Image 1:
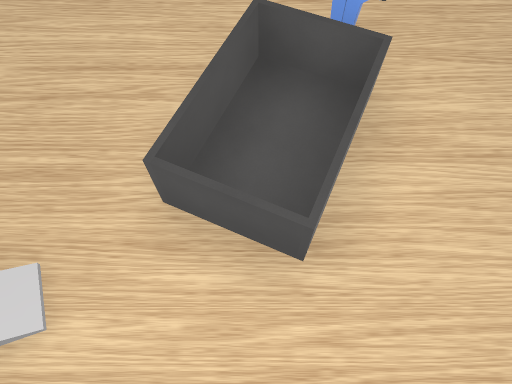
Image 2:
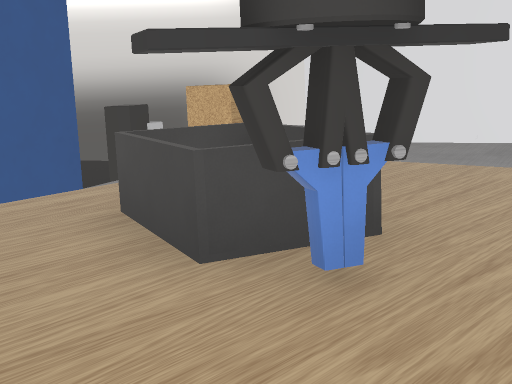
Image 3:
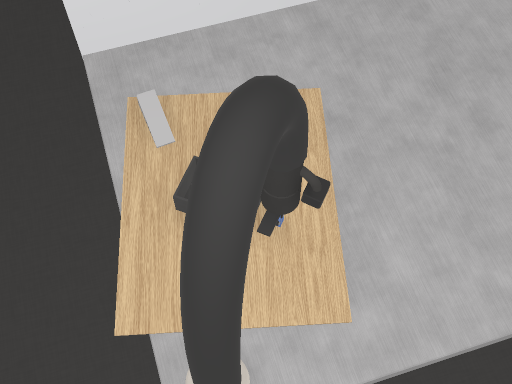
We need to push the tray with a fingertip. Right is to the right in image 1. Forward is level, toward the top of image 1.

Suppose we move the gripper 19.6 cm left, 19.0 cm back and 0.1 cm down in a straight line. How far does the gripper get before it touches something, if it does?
About 3.4 cm
